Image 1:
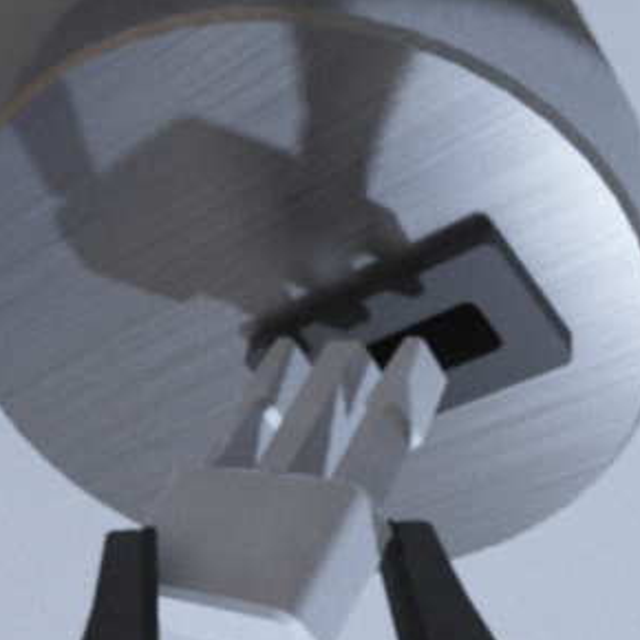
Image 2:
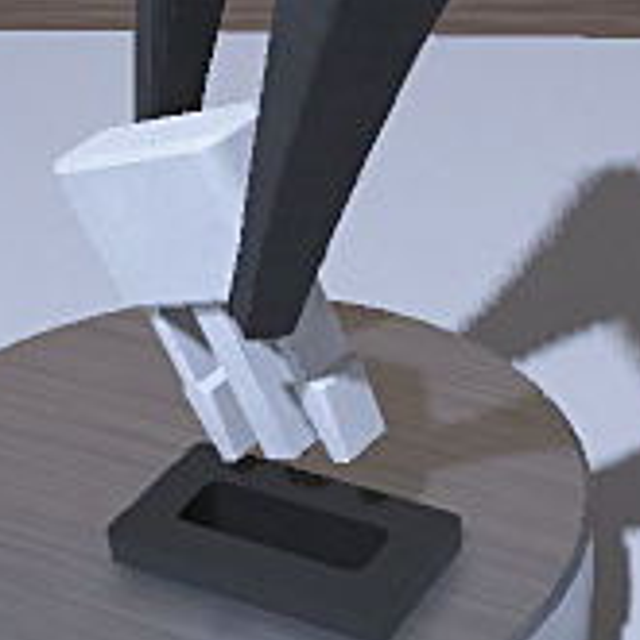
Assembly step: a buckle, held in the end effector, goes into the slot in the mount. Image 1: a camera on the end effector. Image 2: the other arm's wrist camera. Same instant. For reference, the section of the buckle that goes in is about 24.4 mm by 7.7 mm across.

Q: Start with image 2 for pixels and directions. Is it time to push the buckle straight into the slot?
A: Not yet. Swing the buckle's rear end 18° to the right and 13° nearer to the camera, pivoting on its tip. Turn it 9° anticlockwise, as seen from its rear end. Move the buckle 3.4 mm to the left and 6.4 mm nearer to the camera. Then push it straight in.

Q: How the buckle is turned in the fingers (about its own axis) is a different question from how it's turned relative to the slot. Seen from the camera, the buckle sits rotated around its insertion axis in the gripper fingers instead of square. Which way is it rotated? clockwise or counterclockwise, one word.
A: counterclockwise

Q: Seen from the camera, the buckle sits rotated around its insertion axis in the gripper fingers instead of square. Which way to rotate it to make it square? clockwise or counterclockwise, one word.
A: clockwise
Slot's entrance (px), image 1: (401, 359)
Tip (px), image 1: (359, 359)
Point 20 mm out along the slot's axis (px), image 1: (385, 469)
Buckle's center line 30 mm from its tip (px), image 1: (248, 555)
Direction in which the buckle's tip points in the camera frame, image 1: [0.48, -0.77, 0.41]
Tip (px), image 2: (303, 444)
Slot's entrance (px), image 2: (283, 524)
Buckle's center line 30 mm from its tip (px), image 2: (190, 213)
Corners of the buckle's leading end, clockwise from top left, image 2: (222, 460), (262, 427), (387, 427), (347, 463)
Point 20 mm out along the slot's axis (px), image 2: (265, 383)
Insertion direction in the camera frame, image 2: [0.01, 0.73, 0.68]
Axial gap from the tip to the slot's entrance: 6.8 mm
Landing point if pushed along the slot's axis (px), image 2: (308, 489)
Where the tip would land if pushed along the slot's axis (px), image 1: (365, 324)

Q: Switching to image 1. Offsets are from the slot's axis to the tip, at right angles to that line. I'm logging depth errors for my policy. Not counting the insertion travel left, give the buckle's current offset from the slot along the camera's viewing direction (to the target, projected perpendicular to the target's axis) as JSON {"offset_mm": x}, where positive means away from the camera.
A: {"offset_mm": -5.0}

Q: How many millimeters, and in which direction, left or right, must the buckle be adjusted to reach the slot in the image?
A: 5.3 mm, right

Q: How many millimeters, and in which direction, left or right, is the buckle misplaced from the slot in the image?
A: 5.3 mm, left
